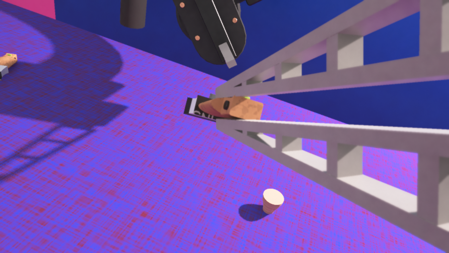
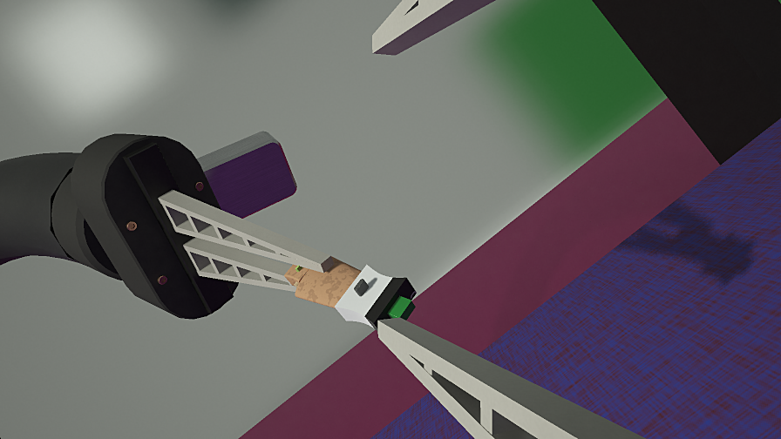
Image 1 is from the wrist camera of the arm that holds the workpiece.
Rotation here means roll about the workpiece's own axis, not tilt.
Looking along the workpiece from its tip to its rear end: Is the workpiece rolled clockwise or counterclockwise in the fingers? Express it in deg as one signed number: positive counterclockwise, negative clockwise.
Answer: 15.9

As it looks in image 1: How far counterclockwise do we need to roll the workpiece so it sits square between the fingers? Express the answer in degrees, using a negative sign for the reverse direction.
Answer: 15.9

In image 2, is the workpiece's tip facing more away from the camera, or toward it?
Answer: Toward

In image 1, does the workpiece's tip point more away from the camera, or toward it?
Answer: Away
